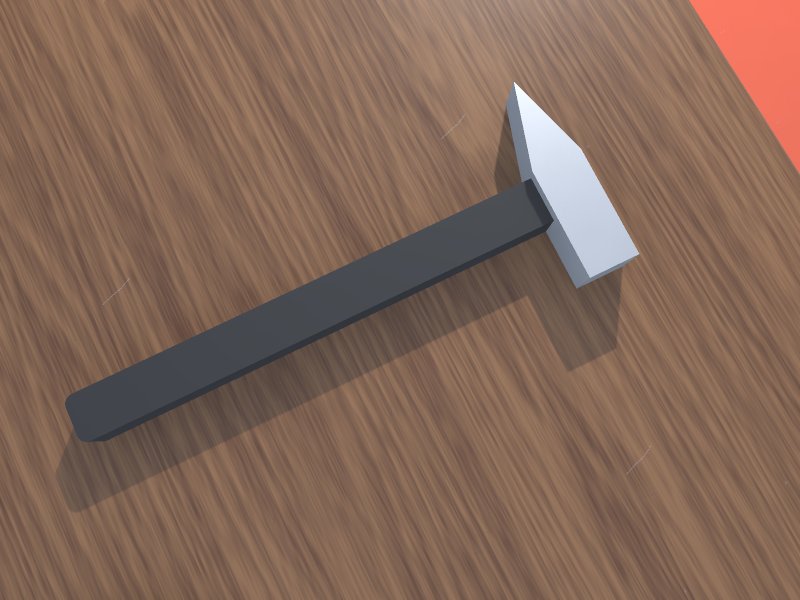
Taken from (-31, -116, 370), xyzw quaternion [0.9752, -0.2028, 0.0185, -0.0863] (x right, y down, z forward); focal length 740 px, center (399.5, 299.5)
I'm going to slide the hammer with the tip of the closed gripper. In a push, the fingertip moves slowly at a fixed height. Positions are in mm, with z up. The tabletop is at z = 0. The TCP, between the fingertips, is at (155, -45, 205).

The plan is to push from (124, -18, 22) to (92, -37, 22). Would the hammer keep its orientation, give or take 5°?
Yes
